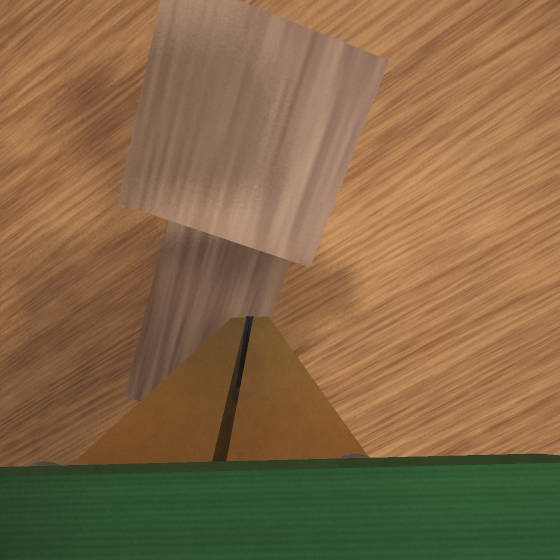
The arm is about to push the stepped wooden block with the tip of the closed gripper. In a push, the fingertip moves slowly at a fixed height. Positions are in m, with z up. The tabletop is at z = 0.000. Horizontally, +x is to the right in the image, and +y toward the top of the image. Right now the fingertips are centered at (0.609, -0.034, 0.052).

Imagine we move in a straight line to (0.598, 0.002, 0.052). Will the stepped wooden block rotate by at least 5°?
No.

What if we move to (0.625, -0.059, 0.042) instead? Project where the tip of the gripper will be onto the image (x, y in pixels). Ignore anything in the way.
(303, 382)

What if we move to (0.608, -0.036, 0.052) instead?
(249, 332)
